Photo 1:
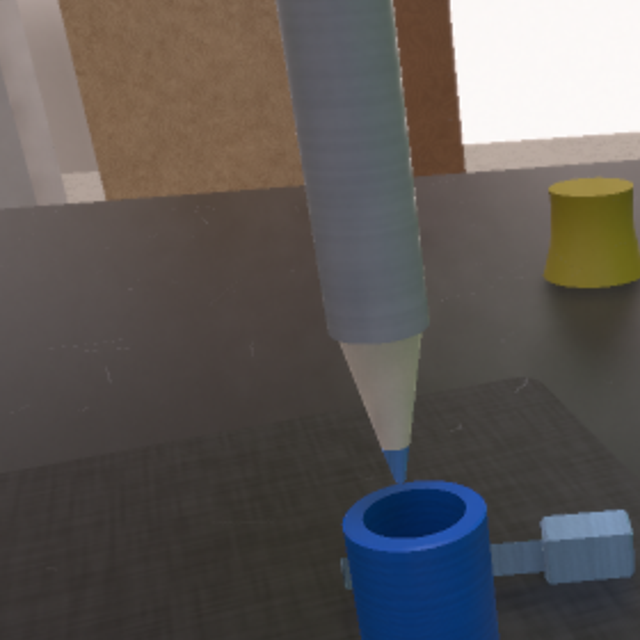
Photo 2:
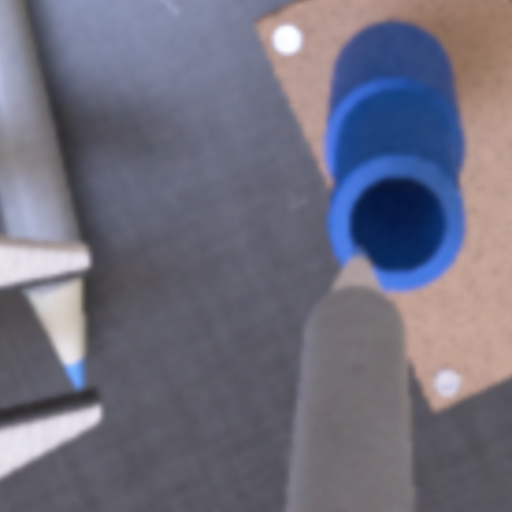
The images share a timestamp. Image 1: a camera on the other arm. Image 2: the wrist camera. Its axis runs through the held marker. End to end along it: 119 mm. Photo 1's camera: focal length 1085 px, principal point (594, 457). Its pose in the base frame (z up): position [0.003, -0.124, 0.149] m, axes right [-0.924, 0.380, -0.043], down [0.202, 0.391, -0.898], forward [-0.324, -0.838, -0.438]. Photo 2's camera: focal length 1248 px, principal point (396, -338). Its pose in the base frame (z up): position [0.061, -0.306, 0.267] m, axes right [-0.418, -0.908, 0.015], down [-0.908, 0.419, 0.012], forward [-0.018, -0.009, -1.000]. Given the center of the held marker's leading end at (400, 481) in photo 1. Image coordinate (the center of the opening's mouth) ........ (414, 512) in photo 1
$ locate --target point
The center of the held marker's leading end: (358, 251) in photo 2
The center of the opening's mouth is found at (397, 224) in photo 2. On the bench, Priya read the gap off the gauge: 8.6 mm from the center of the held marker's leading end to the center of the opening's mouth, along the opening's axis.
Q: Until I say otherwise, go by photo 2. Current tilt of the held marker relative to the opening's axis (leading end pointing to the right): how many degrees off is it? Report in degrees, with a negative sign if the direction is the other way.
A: 0
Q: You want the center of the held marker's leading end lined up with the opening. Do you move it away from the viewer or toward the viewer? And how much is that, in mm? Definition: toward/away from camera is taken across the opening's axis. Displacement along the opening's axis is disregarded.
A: toward, 0.1 mm
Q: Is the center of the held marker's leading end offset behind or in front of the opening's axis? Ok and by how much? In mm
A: behind, 0.1 mm
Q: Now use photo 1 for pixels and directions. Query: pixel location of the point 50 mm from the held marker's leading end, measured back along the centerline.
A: (351, 124)
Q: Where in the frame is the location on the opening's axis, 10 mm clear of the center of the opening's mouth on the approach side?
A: (406, 453)
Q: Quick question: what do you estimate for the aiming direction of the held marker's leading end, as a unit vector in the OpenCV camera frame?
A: [0.04, 0.90, 0.44]
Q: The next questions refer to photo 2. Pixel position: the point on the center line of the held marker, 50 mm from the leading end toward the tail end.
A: (351, 466)
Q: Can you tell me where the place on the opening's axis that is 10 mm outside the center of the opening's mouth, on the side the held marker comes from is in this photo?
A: (398, 255)
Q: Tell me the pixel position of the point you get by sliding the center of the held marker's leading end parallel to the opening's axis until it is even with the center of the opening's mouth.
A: (359, 225)
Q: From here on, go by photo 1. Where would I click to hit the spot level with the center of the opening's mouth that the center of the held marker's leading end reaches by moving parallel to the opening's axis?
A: (407, 532)
